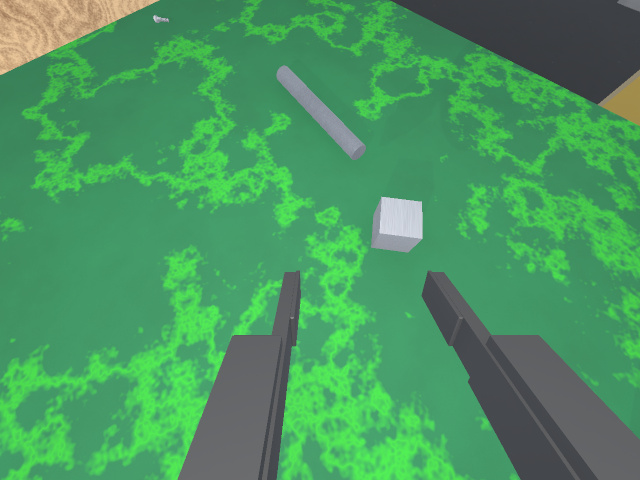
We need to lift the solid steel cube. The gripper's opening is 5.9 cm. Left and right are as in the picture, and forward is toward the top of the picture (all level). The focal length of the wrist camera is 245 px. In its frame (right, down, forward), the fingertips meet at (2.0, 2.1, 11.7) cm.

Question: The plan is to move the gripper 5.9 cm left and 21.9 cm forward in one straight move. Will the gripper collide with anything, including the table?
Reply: No

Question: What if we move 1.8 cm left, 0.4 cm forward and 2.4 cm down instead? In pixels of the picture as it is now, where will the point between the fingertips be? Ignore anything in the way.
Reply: (323, 284)

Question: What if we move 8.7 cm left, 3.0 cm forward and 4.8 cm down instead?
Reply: (224, 255)

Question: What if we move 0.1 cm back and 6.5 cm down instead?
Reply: (347, 303)
